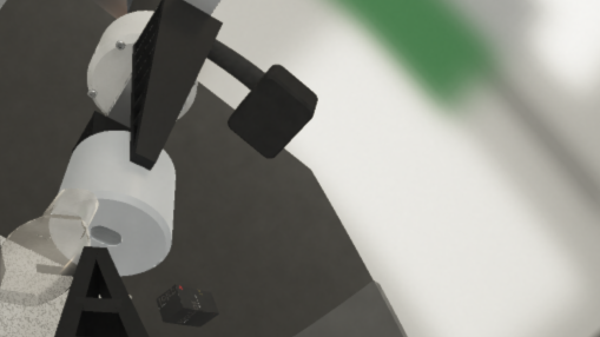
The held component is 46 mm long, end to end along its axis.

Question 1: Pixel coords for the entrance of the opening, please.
[105, 236]

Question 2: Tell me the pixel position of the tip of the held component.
[78, 201]

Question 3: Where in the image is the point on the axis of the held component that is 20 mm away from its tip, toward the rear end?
[57, 234]

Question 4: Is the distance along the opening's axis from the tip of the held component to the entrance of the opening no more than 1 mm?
no

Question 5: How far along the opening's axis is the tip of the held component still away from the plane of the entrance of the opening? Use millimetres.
22 mm

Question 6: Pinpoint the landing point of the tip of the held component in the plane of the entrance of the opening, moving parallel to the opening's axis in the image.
[92, 151]

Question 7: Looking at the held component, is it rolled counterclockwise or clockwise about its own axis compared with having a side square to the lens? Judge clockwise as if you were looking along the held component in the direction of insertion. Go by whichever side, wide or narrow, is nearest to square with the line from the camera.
counterclockwise

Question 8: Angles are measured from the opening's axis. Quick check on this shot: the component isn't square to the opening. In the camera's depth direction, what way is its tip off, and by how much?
Away from the camera, 19°

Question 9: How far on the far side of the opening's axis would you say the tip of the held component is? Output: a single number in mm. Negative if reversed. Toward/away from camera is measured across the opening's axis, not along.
-36

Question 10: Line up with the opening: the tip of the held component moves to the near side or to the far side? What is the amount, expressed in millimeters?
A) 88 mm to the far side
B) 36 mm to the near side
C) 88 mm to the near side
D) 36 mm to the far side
D

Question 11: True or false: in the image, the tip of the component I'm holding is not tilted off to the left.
True

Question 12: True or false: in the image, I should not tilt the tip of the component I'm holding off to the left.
False

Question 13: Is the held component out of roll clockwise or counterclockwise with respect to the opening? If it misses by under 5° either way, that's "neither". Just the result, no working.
counterclockwise

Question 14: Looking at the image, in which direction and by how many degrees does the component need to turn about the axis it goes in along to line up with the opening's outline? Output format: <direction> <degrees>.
clockwise 29
